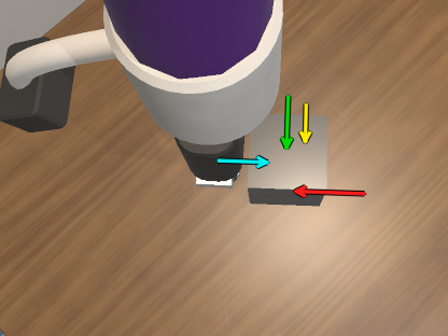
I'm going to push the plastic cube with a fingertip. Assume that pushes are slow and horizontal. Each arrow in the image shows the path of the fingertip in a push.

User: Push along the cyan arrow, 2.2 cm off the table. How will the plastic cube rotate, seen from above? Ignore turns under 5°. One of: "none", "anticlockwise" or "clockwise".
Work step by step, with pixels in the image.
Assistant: The push goes from (218, 160) to (266, 162).
In the image, it goes mostly right.
The center of mass is at (286, 161).
The push's line passes through the center of mass.
Pushing right, through the center of mass, slides it with almost no turn.
Answer: none
